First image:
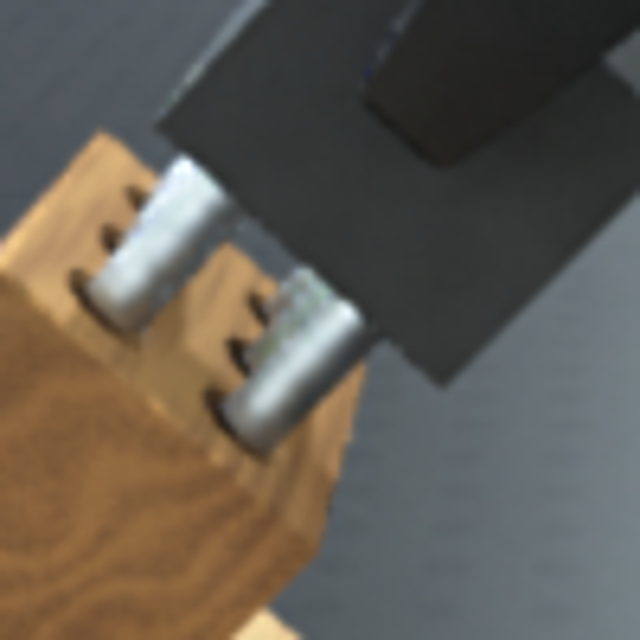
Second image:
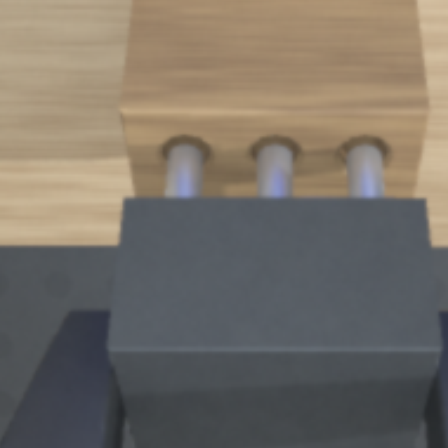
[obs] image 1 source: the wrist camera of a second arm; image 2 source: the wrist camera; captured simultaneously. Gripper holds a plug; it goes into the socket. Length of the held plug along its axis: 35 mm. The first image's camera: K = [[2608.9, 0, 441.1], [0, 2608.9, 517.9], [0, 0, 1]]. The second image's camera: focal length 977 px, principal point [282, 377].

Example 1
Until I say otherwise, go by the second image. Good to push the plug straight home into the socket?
Yes. It's lined up and straight, so push it straight in.
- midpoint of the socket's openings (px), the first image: [203, 320]
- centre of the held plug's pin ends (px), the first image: [205, 318]
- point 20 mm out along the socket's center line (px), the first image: [392, 119]
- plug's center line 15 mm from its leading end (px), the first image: [347, 169]
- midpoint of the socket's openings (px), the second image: [274, 187]
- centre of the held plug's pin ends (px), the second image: [275, 188]
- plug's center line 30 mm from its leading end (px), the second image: [275, 369]
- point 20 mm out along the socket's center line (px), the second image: [274, 302]
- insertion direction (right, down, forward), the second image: [0.00, -0.85, 0.53]
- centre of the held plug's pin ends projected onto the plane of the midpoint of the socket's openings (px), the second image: [275, 187]
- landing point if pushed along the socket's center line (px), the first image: [204, 320]
